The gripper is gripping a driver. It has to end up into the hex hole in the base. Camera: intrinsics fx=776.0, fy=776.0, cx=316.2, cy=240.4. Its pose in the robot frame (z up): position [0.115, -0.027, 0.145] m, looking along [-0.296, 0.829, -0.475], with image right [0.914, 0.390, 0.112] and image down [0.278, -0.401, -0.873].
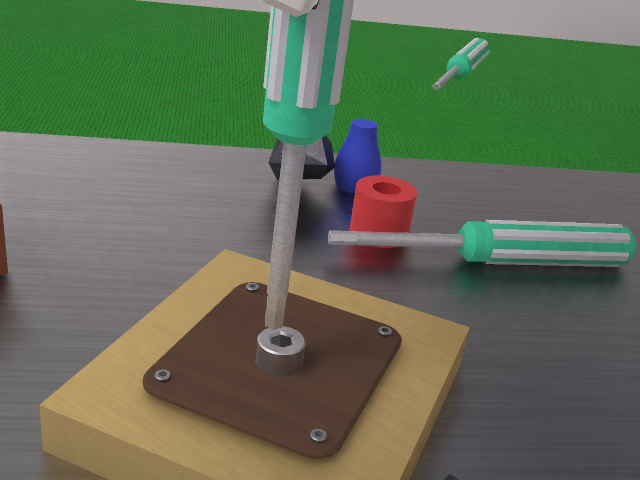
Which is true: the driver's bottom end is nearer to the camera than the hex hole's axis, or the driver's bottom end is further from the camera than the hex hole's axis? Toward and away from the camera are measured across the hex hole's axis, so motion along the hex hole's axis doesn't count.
Nearer

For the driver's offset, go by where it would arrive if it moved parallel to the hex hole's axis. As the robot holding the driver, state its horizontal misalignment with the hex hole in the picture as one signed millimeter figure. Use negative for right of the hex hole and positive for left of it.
+3 mm

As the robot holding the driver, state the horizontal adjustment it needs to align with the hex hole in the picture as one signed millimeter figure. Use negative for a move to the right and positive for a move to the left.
-3 mm
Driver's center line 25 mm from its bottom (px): (283, 241)
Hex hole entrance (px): (281, 339)

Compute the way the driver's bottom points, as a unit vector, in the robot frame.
[-0.02, 0.01, -1.00]
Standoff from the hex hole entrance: 5 mm

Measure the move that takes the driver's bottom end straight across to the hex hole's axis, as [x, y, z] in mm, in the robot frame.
[2.0, 1.7, 0.0]

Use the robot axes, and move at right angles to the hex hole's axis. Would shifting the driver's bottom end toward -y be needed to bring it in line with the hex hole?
No
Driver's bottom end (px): (273, 324)

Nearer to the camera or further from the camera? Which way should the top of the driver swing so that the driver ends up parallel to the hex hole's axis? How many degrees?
1° further

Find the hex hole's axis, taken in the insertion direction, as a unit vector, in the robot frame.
[0.00, 0.00, -1.00]
